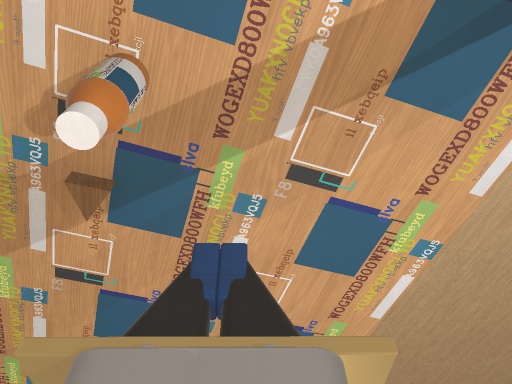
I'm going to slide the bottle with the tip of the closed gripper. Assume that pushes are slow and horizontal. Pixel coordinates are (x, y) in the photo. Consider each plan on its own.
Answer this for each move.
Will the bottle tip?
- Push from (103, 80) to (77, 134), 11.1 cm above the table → Yes
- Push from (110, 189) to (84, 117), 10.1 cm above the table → Yes
